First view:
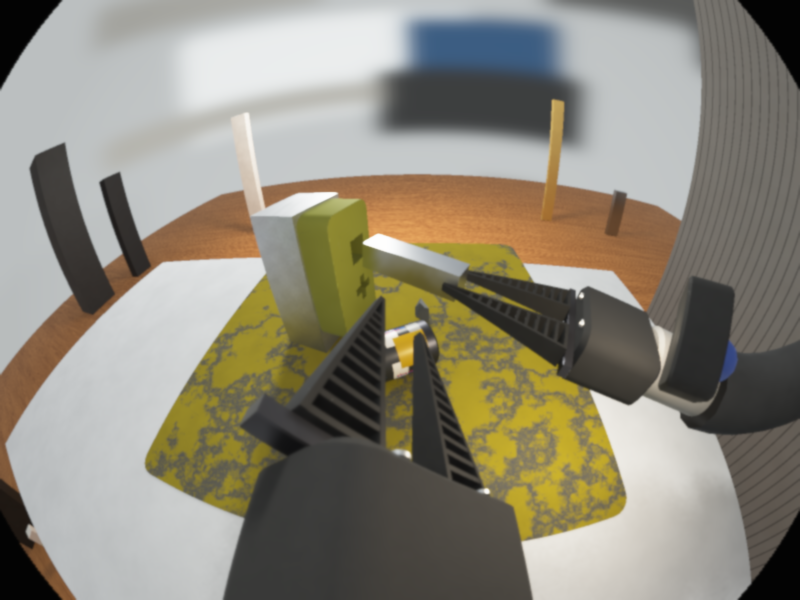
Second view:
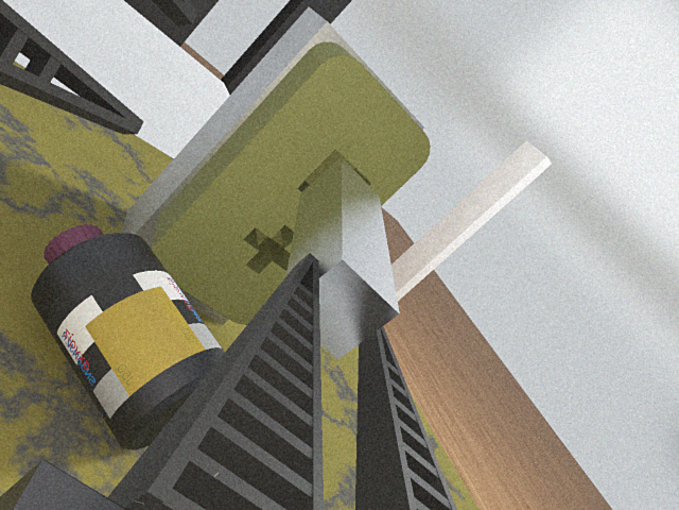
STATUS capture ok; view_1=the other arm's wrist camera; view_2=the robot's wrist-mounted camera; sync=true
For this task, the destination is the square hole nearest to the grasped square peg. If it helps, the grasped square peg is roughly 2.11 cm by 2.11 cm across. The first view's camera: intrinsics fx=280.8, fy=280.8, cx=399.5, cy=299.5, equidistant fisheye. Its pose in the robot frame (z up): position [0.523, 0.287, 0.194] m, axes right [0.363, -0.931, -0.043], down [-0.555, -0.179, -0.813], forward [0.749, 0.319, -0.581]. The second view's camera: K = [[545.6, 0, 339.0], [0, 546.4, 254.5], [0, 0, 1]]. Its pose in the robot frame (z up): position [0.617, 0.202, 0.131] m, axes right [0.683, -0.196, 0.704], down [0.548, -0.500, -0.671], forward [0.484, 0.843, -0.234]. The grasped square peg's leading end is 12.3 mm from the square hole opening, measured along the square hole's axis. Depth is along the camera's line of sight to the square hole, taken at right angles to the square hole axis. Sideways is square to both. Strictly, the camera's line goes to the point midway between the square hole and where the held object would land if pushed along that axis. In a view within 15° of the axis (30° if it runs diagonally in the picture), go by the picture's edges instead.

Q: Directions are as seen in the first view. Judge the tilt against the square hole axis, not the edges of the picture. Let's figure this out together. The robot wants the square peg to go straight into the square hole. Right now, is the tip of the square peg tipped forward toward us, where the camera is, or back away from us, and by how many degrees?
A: Back away from us, 6.0 degrees.

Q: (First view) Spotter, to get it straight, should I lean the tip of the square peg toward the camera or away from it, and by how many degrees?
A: Toward the camera, 6.0°

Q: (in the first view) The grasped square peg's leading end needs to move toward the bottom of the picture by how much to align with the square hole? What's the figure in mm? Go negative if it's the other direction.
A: 0.1

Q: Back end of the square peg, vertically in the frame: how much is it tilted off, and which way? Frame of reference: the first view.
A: 10.1°, down

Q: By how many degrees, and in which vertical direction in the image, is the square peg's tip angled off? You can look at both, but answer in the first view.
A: 10.1° up

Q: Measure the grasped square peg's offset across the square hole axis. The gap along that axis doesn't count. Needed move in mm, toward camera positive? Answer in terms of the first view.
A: -2.1 mm
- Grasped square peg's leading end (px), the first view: (370,250)
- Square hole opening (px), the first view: (358,248)
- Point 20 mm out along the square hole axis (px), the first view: (379,251)
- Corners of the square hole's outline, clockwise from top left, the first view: (350,242), (363,232), (365,254), (353,265)
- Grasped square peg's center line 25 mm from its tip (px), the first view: (396,259)
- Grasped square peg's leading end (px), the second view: (339,194)
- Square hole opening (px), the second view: (335,186)
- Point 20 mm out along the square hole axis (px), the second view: (345,208)
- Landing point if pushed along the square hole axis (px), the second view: (333,182)
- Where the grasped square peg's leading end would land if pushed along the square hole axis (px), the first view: (357,248)
